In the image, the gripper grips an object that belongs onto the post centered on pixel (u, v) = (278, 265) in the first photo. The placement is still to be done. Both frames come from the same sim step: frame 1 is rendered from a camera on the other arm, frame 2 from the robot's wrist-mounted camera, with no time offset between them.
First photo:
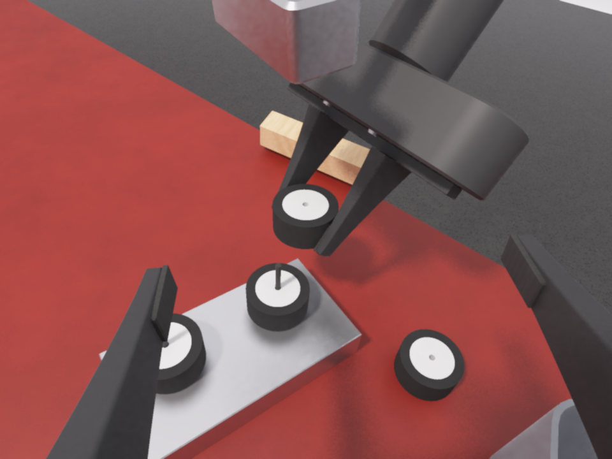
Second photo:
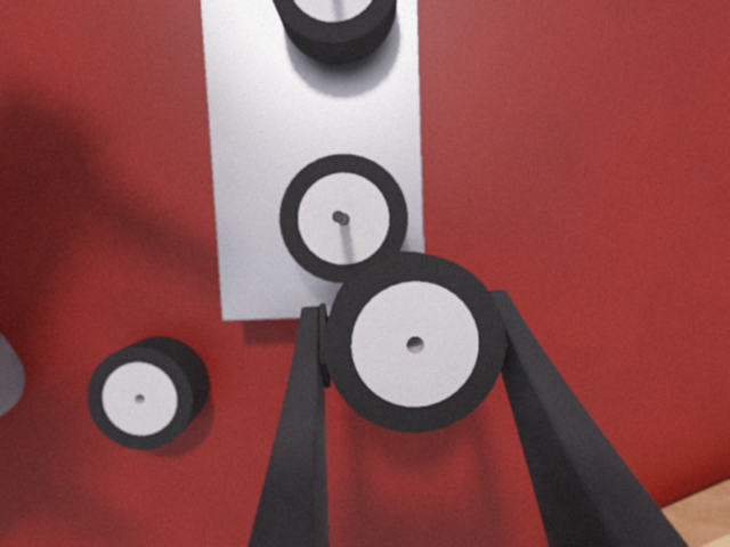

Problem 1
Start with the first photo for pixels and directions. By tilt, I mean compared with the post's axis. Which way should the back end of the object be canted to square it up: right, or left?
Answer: It should be canted right.

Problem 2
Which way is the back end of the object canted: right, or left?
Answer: It's canted left.

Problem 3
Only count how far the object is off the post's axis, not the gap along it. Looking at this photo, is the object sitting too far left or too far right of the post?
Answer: It's sitting too far right.

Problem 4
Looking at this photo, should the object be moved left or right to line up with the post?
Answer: It should be moved left.

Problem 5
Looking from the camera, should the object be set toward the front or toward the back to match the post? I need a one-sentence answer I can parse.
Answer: It should be set toward the front.

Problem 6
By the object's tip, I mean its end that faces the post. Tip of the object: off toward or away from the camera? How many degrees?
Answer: Toward, 2°

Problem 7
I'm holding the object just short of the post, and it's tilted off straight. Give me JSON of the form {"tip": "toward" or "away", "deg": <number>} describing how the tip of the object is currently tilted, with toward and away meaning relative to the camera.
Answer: {"tip": "toward", "deg": 2}
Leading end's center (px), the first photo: x=304, y=227
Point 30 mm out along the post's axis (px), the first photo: x=279, y=225
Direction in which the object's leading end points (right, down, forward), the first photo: [-0.04, 0.72, 0.70]
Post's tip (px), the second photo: x=338, y=216
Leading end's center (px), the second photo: x=405, y=327
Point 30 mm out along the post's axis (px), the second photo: x=325, y=210
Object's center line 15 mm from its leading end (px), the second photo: x=413, y=342
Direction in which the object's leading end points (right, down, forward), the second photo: [-0.03, -0.08, 1.00]
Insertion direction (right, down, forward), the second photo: [0.02, -0.09, 1.00]
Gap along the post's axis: 0.17 cm
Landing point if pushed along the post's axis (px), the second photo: x=404, y=326
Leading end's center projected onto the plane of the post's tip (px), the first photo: x=304, y=229

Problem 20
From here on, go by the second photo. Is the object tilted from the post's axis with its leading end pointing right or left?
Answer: Left

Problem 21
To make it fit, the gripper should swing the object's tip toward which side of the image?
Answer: Right

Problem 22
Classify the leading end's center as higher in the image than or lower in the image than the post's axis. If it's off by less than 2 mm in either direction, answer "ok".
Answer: Lower
